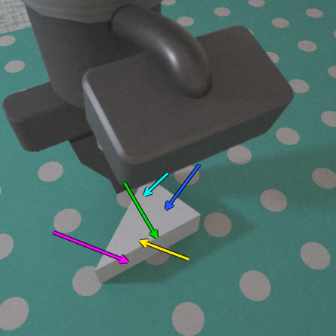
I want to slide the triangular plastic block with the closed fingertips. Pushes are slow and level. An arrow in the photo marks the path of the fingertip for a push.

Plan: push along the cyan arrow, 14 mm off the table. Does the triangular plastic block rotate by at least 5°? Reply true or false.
true
